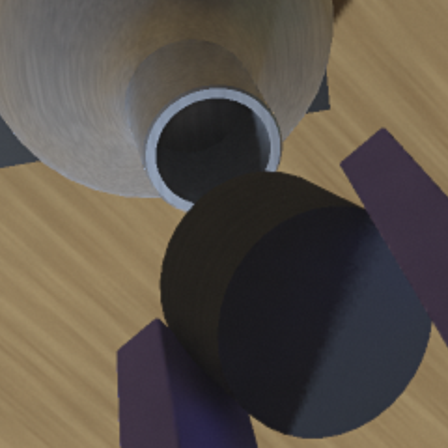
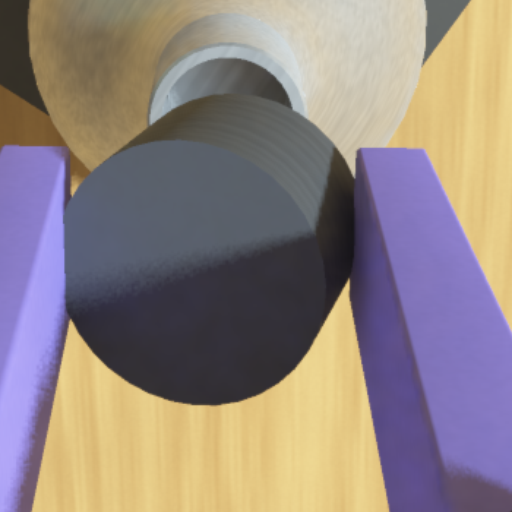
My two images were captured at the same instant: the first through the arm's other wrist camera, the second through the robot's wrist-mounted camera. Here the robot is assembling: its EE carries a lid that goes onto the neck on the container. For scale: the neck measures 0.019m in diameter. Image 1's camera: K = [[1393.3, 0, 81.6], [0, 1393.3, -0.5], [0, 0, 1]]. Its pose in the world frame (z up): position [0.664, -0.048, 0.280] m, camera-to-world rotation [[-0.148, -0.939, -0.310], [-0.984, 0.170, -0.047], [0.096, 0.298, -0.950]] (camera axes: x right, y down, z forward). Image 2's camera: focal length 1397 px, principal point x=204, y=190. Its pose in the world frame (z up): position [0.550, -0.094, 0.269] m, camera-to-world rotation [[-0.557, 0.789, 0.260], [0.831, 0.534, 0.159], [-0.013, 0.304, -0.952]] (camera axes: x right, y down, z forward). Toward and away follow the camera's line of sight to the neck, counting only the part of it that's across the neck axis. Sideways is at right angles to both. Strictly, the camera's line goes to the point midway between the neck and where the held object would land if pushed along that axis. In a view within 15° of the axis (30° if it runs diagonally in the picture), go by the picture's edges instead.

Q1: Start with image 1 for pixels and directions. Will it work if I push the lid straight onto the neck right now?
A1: Not yet. Tilt the lid's back end 15° to the left and 6° away from the viewer, pivoting on its leading end. Shift the lid 1.1 mm to the right. Then slide it straight on.
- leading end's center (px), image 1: x=259, y=275
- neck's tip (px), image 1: x=213, y=152
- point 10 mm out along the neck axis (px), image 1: x=228, y=184
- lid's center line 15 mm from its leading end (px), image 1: x=321, y=318
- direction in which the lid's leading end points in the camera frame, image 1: [-0.29, -0.10, 0.95]
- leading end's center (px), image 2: x=239, y=215
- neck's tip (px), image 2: x=227, y=122
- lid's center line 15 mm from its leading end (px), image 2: x=192, y=270
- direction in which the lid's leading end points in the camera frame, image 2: [0.29, -0.30, 0.91]
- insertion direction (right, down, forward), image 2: [0.01, -0.30, 0.95]
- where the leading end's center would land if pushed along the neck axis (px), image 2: x=236, y=124
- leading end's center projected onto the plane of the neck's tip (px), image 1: x=205, y=156
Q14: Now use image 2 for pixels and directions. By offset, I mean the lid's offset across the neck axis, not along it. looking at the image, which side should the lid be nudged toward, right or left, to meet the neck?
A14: left
